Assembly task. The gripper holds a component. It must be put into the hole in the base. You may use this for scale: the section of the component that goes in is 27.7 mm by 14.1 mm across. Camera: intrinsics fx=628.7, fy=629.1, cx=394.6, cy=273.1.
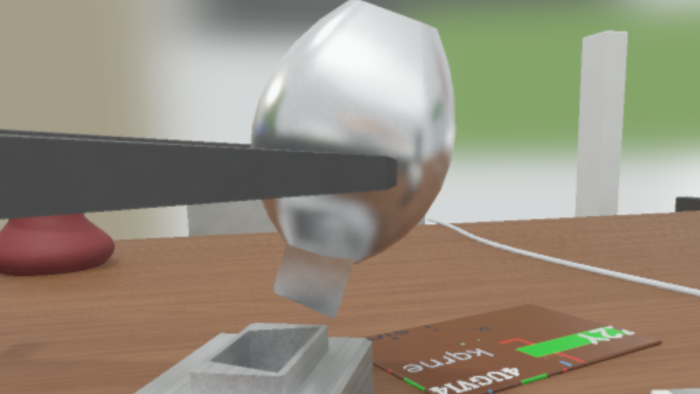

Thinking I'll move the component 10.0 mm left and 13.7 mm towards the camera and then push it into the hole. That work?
Not yet. Tilt the component's upper end 18 deg left and 10 deg away from the camera, pivoting on its tip. Turn it 10 deg clockwise, as seen from its upper end. Then make that move, and guide it straight in.
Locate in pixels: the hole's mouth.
(265, 346)
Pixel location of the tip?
(310, 287)
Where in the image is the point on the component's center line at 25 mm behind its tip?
(343, 182)
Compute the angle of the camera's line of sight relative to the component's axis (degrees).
69
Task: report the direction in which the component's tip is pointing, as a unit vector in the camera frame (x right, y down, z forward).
[-0.32, 0.90, 0.30]
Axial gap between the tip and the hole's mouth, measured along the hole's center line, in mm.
8.6 mm
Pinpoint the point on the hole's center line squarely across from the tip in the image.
(263, 304)
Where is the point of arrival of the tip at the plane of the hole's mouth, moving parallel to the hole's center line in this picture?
(312, 324)
